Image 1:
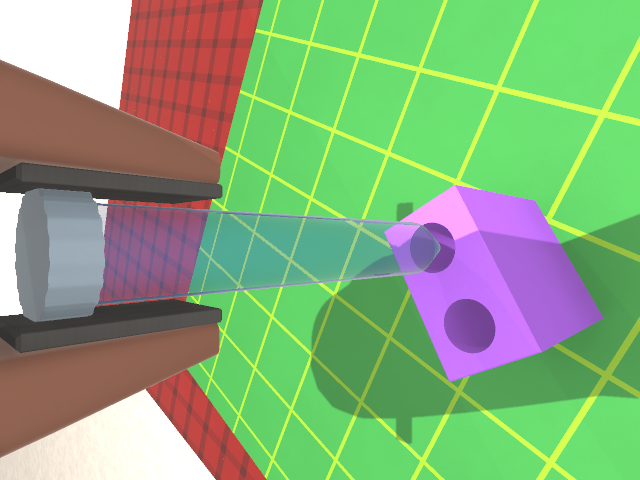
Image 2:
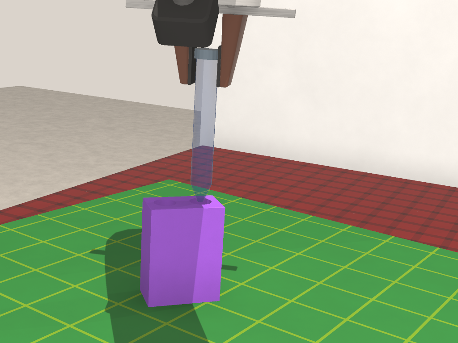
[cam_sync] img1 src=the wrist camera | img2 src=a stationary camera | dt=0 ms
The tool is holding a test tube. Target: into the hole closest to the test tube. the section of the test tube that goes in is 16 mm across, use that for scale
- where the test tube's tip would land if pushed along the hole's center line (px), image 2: (200, 201)
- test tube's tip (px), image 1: (435, 247)
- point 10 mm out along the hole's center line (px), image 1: (415, 248)
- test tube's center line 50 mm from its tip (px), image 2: (203, 136)
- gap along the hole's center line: 0.2 mm
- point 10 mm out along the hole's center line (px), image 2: (201, 188)
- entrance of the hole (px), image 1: (431, 247)
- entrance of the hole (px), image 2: (200, 201)
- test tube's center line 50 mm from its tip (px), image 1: (332, 249)
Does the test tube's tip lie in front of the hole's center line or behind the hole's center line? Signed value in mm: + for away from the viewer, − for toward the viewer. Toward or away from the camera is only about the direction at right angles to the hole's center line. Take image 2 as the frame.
-1.3
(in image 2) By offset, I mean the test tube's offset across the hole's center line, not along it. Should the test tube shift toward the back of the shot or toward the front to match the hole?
Toward the back
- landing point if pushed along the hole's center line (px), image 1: (435, 247)
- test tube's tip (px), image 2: (200, 201)
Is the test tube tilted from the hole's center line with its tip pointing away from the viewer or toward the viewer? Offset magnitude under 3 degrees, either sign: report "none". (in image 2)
none
